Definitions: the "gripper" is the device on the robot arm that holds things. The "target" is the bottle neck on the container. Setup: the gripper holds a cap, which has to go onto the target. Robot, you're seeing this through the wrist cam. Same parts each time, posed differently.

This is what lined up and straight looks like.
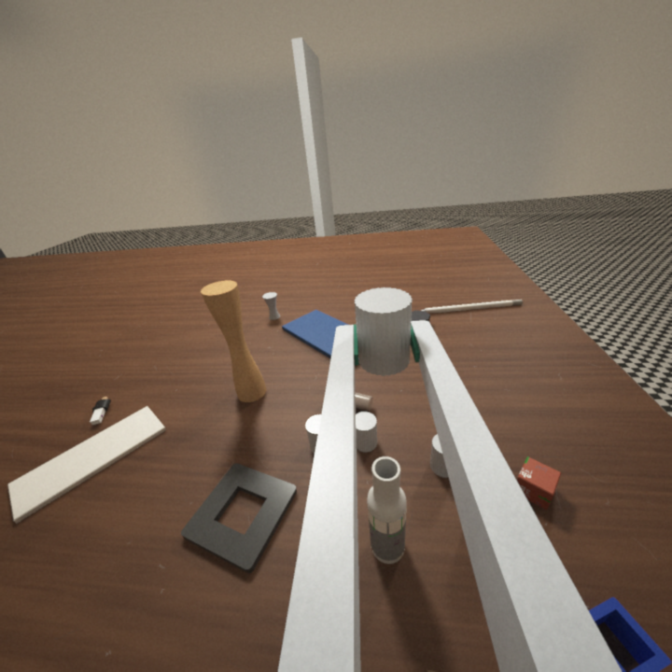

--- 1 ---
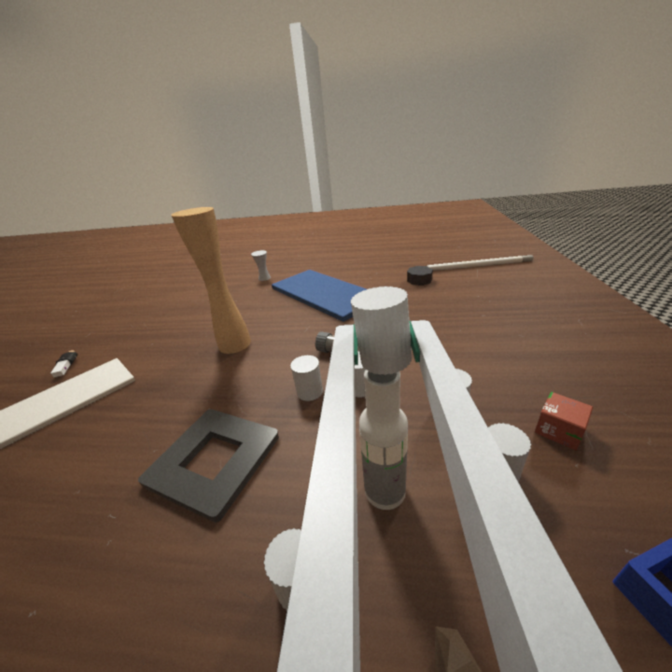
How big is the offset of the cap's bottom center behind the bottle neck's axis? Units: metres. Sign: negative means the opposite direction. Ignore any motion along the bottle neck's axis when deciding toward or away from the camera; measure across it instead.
0.0016

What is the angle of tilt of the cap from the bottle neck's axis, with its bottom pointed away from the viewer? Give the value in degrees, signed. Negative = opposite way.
-3

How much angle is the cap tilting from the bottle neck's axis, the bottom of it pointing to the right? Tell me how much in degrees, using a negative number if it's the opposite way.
5

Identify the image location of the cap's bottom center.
(386, 359)

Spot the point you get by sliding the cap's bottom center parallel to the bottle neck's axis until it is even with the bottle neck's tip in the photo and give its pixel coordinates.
(386, 371)

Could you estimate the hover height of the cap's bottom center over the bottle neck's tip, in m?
0.0057 m

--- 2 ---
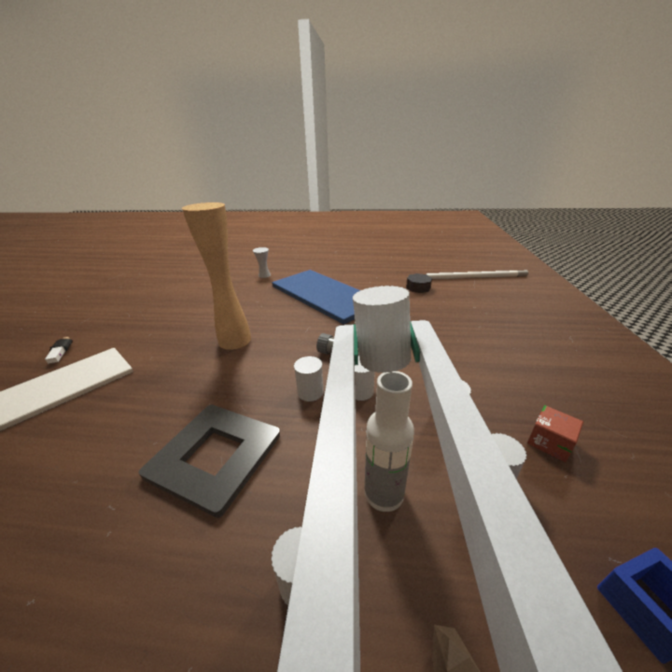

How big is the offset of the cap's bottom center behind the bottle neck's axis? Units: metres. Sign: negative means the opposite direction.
-0.0022

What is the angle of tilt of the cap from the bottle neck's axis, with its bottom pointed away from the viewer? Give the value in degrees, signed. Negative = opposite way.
-6

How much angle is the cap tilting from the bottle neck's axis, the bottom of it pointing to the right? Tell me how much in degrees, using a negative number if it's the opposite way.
7

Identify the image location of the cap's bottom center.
(385, 359)

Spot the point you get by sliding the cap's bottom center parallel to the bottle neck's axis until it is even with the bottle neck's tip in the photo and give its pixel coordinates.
(383, 383)

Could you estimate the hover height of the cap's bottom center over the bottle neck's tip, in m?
0.0121 m

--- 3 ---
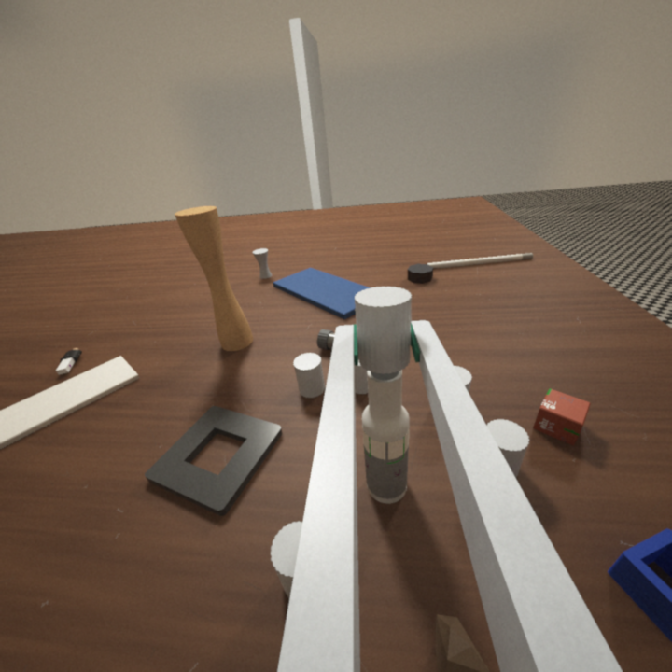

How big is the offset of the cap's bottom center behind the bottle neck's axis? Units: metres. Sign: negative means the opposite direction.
-0.0020

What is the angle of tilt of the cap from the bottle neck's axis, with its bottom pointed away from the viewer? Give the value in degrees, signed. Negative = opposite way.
-5

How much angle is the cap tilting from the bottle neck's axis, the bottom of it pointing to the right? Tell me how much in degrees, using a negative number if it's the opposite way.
0

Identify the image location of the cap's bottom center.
(384, 359)

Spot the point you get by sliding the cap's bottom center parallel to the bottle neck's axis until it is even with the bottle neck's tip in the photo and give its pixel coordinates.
(384, 374)

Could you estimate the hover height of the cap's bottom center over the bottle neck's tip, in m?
0.0072 m

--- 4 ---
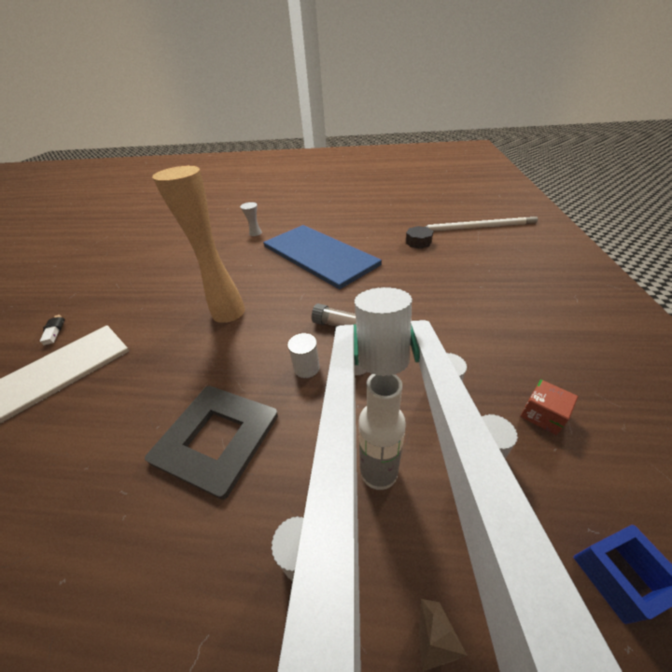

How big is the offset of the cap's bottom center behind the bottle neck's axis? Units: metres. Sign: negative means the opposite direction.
0.0044

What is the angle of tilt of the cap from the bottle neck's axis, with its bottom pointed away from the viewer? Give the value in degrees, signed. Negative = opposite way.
-10

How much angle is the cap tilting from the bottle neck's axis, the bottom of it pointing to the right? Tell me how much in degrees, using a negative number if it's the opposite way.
4

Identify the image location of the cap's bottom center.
(383, 359)

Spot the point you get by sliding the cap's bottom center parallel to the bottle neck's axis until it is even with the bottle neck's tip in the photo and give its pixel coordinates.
(383, 375)

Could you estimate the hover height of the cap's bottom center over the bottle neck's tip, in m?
0.0092 m

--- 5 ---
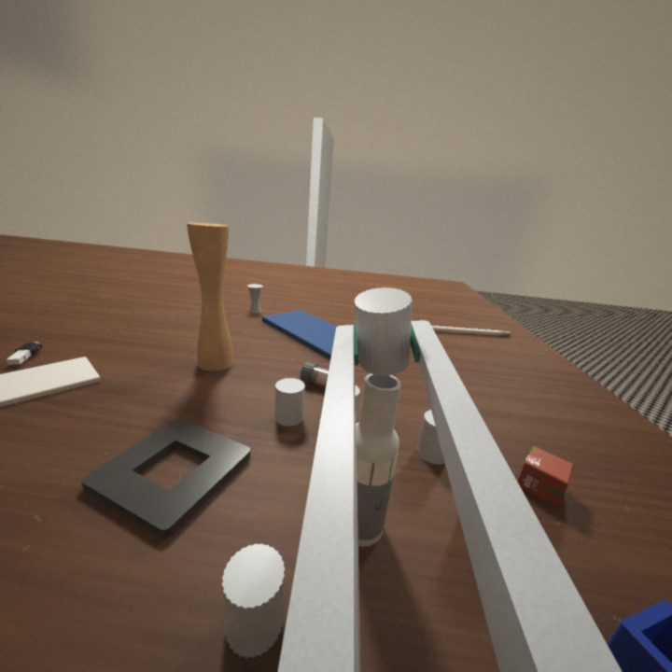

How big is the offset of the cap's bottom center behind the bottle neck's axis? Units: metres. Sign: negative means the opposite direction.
0.0031

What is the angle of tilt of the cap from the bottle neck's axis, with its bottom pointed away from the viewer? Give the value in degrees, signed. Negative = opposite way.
13

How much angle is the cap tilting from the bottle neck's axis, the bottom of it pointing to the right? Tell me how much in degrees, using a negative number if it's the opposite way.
8

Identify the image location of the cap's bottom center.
(383, 359)

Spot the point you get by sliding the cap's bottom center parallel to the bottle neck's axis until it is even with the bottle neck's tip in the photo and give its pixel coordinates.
(381, 377)

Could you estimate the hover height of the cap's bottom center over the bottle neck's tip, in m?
0.0075 m

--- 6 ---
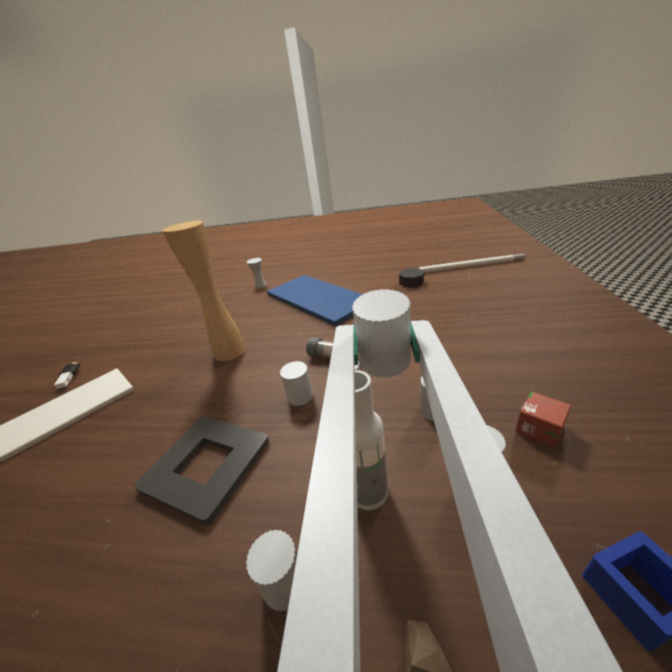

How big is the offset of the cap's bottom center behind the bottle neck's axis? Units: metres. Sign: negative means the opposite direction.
-0.0003

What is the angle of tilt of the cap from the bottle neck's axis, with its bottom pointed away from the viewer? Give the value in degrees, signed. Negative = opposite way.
6

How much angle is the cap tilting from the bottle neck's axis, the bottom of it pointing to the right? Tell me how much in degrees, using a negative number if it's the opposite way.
1

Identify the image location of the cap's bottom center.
(385, 359)

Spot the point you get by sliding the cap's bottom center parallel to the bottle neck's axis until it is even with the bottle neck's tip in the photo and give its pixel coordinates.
(386, 378)

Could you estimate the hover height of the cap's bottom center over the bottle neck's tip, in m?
0.0094 m

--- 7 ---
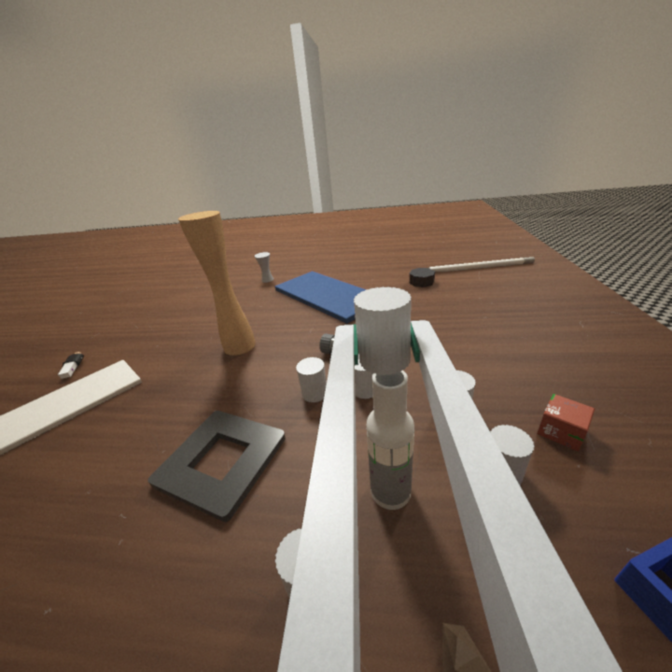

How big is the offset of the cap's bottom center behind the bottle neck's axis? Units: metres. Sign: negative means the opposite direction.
-0.0004

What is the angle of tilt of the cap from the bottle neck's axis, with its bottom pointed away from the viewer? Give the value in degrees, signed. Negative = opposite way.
-2

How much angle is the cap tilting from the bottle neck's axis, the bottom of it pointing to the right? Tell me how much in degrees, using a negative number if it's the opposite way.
1

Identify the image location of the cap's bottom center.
(384, 359)

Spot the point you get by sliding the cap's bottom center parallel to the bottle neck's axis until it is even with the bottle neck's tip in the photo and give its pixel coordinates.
(384, 377)

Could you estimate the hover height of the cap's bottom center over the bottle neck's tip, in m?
0.0089 m
